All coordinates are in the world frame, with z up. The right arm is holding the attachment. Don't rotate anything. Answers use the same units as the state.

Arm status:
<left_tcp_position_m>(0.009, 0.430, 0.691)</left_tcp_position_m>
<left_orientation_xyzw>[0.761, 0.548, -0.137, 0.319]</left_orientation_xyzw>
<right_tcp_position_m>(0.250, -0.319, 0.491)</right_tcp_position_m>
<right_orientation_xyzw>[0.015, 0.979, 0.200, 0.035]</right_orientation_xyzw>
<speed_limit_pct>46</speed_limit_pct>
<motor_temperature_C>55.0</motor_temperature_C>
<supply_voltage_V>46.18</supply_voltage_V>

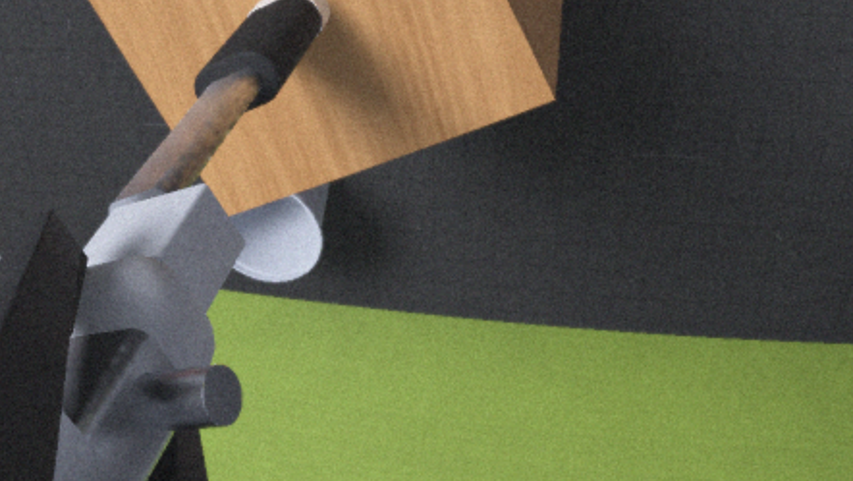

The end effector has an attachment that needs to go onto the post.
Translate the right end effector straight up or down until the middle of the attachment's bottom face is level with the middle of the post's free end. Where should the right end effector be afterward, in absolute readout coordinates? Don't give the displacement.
(0.250, -0.319, 0.488)
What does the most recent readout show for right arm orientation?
[0.015, 0.979, 0.200, 0.035]
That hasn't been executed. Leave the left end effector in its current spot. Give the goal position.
(0.009, 0.430, 0.691)
